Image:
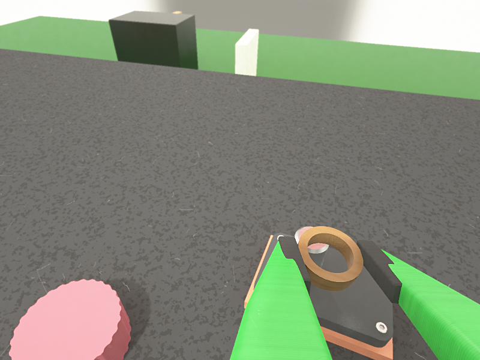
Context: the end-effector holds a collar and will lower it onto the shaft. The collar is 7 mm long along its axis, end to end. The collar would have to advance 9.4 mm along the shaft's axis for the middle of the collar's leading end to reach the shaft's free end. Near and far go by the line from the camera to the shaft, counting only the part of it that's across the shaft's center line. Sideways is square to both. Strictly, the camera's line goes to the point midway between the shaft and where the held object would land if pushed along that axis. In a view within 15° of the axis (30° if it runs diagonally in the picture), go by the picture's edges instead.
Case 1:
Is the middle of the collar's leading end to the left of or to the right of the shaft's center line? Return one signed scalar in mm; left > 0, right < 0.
-8.1

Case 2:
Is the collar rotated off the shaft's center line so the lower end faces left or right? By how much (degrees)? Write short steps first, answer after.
Lower end at (325, 261)
10 mm back along its center line: (332, 247)
If it were straight, that would be at (330, 246)
The difference has a component of 2.4 px right
At about 2.78 px/mm, that's 2.4 / 2.78 = 0.9 mm
Its top leans asin(0.9 / 10) = 5° that way, so its lower end points left
Answer: left, 5°

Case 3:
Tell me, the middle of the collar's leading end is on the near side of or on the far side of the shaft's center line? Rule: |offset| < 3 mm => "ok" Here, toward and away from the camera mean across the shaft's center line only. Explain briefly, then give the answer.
Lower end at (325, 261), shaft at (312, 237)
Gap along the axis ≈ 9.4 mm
Pushed straight on, it lands at (320, 274)
Its miss has a component of 31.9 px to the near side
Scale that way ≈ 1.73 px/mm
Offset = 31.9 / 1.73 = 18.4 mm
Answer: near side
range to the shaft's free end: 14.6 cm
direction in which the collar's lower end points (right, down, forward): [-0.10, 0.74, 0.67]
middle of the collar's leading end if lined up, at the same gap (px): (316, 224)
